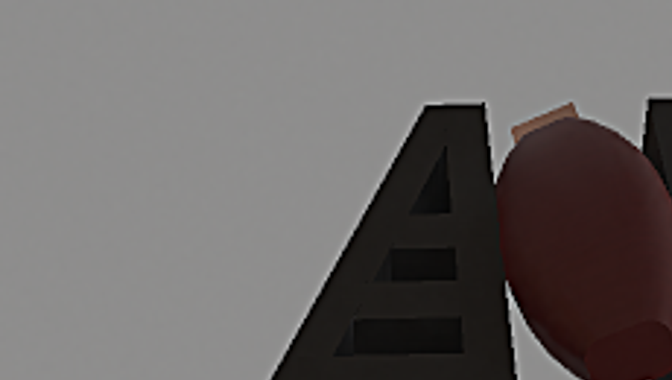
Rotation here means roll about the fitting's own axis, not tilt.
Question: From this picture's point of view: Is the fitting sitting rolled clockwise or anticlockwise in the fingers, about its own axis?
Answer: Anticlockwise
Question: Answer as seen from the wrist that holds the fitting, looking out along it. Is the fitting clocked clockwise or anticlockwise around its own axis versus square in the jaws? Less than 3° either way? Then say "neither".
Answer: Anticlockwise
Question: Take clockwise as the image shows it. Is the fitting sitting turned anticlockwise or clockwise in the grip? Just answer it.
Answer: Anticlockwise
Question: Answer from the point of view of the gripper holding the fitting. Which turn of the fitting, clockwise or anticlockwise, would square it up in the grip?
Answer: Clockwise
